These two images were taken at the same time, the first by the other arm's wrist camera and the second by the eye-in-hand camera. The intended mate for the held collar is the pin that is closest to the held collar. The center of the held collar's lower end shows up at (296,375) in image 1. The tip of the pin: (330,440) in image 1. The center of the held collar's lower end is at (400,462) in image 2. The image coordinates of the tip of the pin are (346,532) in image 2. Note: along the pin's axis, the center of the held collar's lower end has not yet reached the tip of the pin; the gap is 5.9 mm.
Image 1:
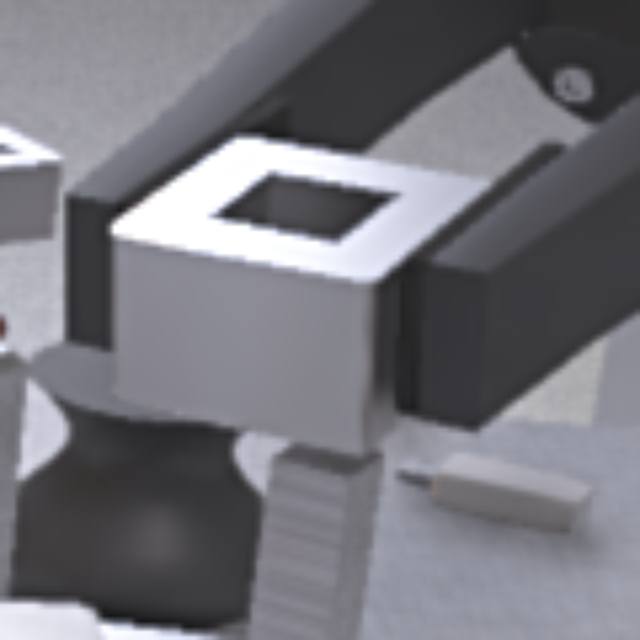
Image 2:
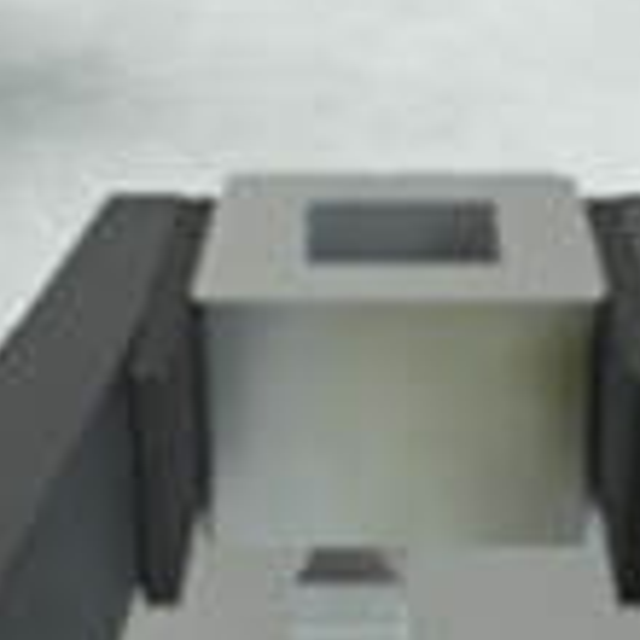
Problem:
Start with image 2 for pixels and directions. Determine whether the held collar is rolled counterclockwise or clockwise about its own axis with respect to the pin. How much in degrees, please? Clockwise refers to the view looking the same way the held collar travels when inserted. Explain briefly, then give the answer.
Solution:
Across its lower end, its midline runs from (217,462) to (582,462)
Matched to the pin, that would run from (217,462) to (582,462)
So it's rolled about 0°
Final answer: 0 degrees
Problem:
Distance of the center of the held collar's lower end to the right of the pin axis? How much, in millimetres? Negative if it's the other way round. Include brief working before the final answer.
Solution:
Lower end at (400,462), pin at (346,532)
Gap along the axis ≈ 5.9 mm
Pushed straight on, it lands at (402,527)
Its miss has a component of 56.4 px right
Scale that way ≈ 13.3 px/mm
Offset = 56.4 / 13.3 = 4.2 mm
Final answer: 4.2
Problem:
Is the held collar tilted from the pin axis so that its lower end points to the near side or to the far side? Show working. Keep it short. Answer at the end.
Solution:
Lower end at (400,462)
10 mm back along its center line: (399,337)
If it were straight, that would be at (395,346)
The difference has a component of 10.3 px to the far side
At about 7.14 px/mm, that's 10.3 / 7.14 = 1.4 mm
Its back end leans asin(1.4 / 10) = 8° that way, so its lower end points to the near side
Final answer: Near side
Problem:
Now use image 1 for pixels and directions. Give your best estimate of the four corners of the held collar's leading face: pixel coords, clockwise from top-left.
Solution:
(108,400), (236,300), (483,351), (364,460)
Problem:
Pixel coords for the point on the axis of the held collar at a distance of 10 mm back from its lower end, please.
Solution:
(299,283)
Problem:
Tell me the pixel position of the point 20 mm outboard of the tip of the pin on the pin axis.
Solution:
(357,247)
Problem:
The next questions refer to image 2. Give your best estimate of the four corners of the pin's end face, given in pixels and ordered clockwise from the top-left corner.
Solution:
(314,513), (379,512), (378,551), (312,553)
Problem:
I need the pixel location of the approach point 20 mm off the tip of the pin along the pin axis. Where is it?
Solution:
(333,301)
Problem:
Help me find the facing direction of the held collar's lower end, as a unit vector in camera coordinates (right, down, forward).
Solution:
[0.00, 0.93, 0.36]
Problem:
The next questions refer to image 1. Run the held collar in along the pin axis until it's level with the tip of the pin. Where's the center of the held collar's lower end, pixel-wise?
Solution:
(289,431)
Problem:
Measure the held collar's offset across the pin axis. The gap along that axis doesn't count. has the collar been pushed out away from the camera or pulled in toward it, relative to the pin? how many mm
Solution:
pushed out away from the camera, 1.3 mm
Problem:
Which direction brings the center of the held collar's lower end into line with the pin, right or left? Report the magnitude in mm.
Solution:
4.1 mm right
